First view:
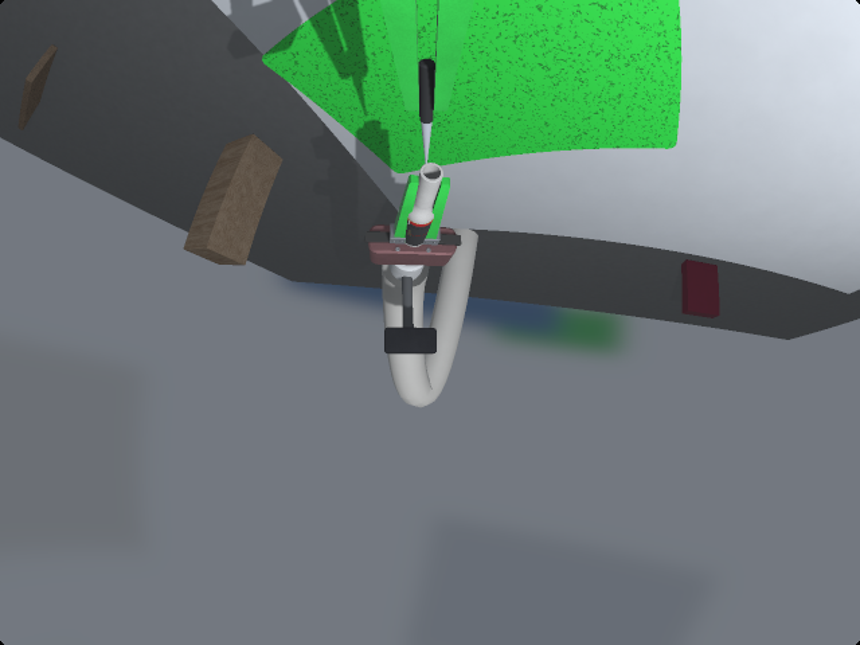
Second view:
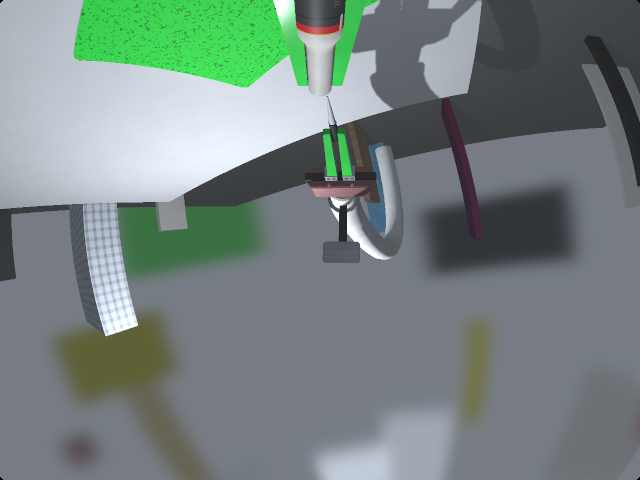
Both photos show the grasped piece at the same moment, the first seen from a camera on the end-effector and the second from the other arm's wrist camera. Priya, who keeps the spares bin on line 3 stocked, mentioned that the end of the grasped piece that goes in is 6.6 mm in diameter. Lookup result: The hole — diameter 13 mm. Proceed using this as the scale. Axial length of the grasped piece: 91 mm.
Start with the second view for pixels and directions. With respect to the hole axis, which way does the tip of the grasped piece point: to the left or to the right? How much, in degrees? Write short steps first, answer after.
Tip at [327, 96]
50 mm back along its center line: [332, 123]
If it were straight, that would be at [325, 124]
The difference has a component of 6.7 px to the right
At about 1.04 px/mm, that's 6.7 / 1.04 = 6.4 mm
Its tail end leans asin(6.4 / 50) = 7° that way, so its tip points to the left
=> Left, 7°
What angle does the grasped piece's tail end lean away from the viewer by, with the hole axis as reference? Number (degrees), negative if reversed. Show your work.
Tip at [327, 96]
50 mm back along its center line: [332, 123]
If it were straight, that would be at [325, 124]
The difference has a component of 0.4 px away from the viewer
At about 0.89 px/mm, that's 0.4 / 0.89 = 0.4 mm
Its tail end leans asin(0.4 / 50) = 0° that way
=> 0
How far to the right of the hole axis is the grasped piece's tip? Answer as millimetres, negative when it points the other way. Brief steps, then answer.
Tip at [327, 96], hole at [319, 87]
Gap along the axis ≈ 11.9 mm
Pushed straight in, it lands at [327, 88]
Its miss has a component of 7.7 px to the right
Scale that way ≈ 1.36 px/mm
Offset = 7.7 / 1.36 = 5.7 mm
=> 5.7
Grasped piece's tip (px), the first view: [426, 163]
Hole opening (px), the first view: [431, 172]
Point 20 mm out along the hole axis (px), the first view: [436, 156]
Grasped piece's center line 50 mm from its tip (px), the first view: [426, 116]
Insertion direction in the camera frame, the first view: [-0.14, 0.10, 0.98]
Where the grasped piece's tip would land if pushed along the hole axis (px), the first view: [424, 172]
